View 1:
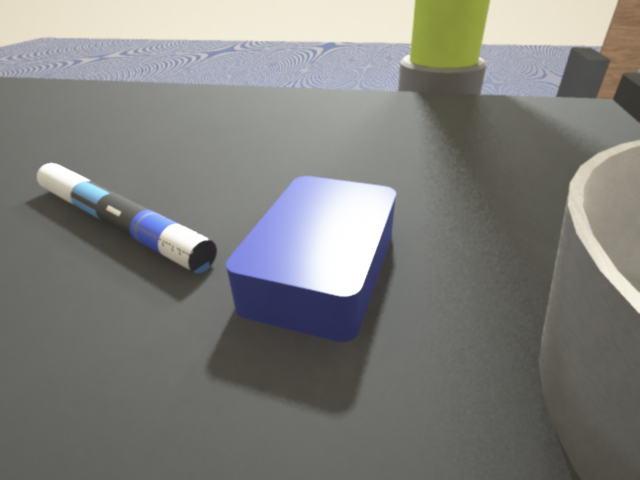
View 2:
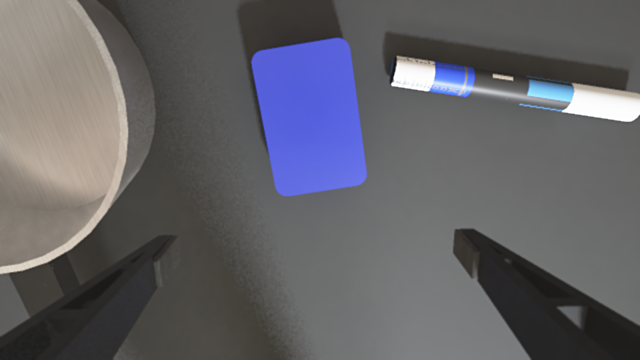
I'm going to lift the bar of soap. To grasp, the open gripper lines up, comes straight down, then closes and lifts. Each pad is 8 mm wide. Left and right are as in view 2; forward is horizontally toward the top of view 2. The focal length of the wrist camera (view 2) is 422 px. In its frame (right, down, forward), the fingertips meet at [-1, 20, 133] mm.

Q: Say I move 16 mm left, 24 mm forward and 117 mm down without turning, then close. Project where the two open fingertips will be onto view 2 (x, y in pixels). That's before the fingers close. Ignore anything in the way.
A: [209, 121] and [362, 118]

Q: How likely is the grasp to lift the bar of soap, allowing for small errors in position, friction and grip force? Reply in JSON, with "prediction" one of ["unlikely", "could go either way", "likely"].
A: {"prediction": "likely"}

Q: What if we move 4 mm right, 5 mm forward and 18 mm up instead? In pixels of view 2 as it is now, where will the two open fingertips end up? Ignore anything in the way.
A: [172, 258] and [489, 250]

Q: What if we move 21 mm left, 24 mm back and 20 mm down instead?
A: [145, 283] and [375, 278]

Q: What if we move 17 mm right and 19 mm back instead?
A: [236, 299] and [498, 293]

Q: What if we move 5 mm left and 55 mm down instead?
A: [205, 194] and [401, 190]

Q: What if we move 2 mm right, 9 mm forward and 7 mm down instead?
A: [189, 213] and [454, 207]

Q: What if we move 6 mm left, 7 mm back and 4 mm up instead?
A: [159, 272] and [437, 266]

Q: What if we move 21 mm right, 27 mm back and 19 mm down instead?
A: [258, 292] and [487, 286]

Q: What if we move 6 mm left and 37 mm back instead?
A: [171, 347] and [426, 340]
